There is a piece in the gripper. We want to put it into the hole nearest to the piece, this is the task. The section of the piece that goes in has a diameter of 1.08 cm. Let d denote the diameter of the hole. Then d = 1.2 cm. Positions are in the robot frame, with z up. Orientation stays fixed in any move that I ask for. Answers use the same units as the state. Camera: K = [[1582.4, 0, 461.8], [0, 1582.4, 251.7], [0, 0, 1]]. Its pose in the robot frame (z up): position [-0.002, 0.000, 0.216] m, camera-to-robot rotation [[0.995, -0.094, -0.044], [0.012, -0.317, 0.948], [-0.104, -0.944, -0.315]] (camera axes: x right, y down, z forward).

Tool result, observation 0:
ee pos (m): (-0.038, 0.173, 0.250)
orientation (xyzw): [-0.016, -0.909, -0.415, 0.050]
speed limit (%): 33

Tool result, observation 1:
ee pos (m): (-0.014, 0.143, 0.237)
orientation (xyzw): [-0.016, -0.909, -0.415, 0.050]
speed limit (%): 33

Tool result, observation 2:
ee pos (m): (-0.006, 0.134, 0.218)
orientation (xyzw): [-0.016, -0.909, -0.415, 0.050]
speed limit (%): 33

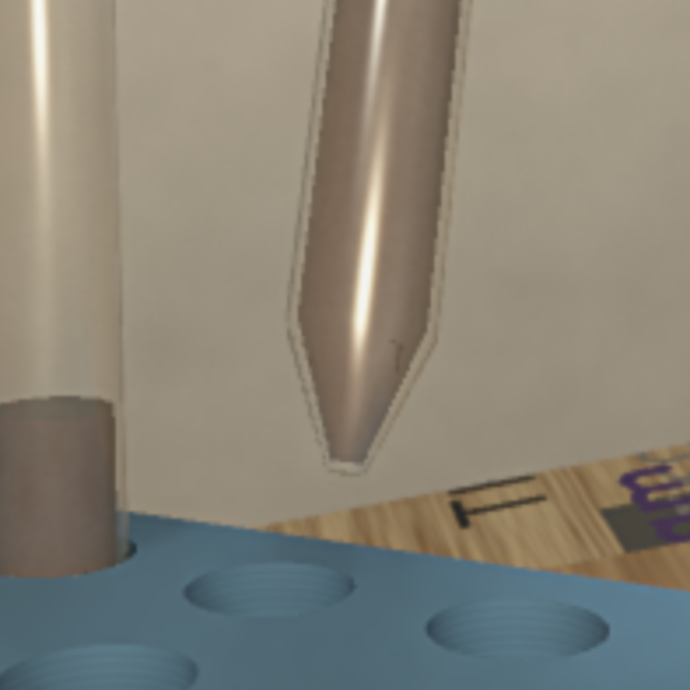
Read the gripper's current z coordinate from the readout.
0.218 m
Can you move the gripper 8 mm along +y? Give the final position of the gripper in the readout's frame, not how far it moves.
(-0.006, 0.142, 0.218)
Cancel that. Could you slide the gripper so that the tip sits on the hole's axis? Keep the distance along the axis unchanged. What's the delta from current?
(-0.006, 0.002, 0.000)
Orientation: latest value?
[-0.016, -0.909, -0.415, 0.050]
